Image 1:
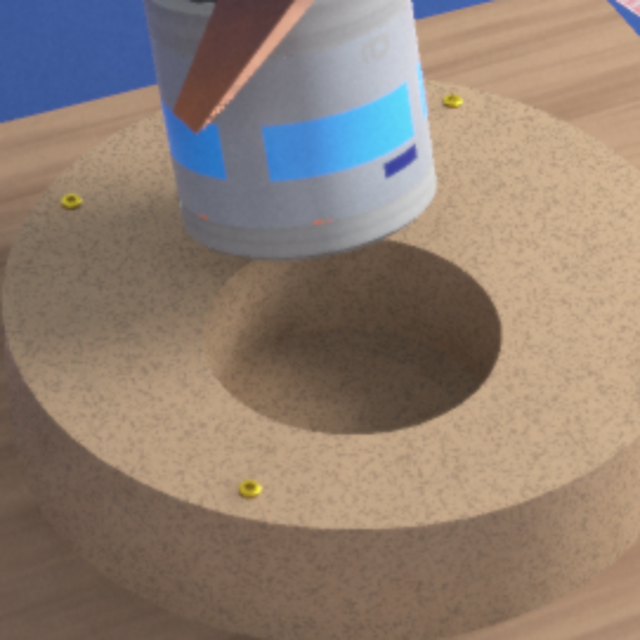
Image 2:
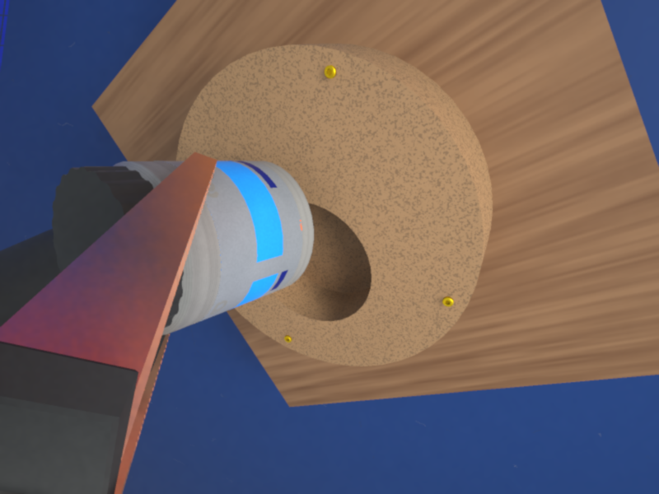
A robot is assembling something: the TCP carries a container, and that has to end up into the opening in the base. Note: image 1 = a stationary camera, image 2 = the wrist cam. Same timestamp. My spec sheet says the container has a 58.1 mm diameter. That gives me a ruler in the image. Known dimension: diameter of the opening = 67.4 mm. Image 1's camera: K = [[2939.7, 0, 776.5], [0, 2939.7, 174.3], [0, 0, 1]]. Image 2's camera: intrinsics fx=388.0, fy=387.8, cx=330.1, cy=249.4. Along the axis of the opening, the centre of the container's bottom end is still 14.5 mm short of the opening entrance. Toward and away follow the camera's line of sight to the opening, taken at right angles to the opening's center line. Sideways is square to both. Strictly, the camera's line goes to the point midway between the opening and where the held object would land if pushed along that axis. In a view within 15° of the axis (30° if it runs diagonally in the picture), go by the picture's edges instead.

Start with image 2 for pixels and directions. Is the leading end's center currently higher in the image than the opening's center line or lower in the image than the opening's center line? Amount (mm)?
27.1 mm higher
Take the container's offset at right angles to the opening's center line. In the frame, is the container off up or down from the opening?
up
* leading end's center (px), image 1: (311, 207)
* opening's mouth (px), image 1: (353, 332)
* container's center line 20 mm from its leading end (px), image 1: (298, 128)
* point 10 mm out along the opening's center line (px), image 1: (353, 298)
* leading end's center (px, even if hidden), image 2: (265, 226)
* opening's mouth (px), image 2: (308, 265)
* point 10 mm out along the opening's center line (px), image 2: (298, 274)
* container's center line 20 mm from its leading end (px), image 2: (231, 233)
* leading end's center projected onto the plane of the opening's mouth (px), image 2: (282, 214)
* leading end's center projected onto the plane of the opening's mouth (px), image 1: (310, 256)
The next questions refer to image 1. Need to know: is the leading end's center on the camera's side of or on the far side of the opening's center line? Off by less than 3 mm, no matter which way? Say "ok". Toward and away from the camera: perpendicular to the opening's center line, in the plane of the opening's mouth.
far side
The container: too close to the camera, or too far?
Too far
